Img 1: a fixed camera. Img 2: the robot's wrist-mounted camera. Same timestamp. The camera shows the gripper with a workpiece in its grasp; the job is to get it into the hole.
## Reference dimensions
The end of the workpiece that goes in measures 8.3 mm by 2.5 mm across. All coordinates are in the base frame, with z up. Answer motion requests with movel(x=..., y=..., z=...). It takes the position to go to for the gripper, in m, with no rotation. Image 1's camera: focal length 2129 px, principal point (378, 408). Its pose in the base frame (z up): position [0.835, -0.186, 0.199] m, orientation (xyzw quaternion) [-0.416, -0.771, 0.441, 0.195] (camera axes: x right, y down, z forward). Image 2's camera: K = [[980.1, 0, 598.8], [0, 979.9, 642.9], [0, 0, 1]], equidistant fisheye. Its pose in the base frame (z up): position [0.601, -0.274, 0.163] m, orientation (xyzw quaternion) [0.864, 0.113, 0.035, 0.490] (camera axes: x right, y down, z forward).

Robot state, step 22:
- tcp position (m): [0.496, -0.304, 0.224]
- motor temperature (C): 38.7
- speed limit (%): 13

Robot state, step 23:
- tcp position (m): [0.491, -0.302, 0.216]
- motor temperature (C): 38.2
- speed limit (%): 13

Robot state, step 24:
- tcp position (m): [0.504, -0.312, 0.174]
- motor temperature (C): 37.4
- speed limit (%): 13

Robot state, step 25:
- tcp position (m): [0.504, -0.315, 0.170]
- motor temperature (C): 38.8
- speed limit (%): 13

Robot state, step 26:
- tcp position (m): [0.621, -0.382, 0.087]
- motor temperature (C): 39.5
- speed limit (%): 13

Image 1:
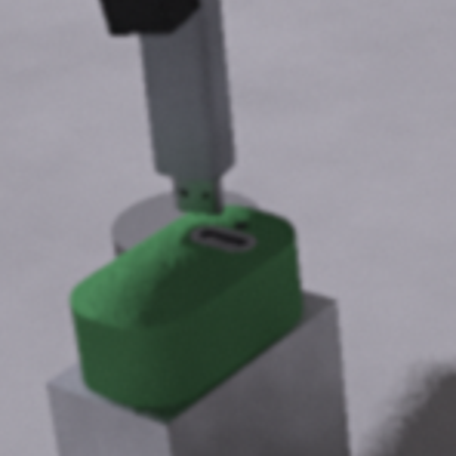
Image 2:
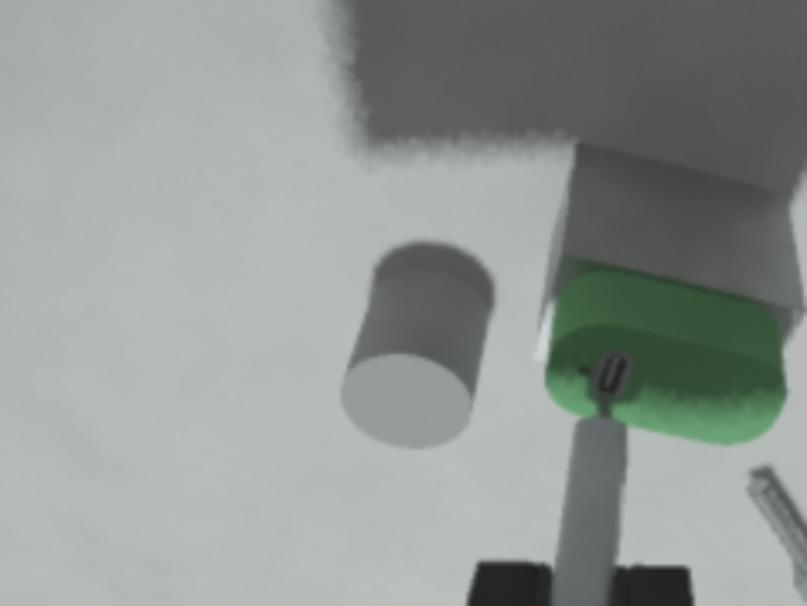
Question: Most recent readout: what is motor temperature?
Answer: 39.5 C
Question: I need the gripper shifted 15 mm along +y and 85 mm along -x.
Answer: movel(x=0.536, y=-0.367, z=0.087)
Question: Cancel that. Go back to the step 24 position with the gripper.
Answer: movel(x=0.504, y=-0.312, z=0.174)
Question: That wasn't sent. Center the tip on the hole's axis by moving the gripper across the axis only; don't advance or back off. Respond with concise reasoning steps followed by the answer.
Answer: Now at [0.621, -0.382, 0.087]
Move by [0.000, 0.004, 0.000]
x: 0.621 + 0.000 = 0.621
y: -0.382 + 0.004 = -0.378
z: 0.087 + 0.000 = 0.087
So: movel(x=0.621, y=-0.378, z=0.087)
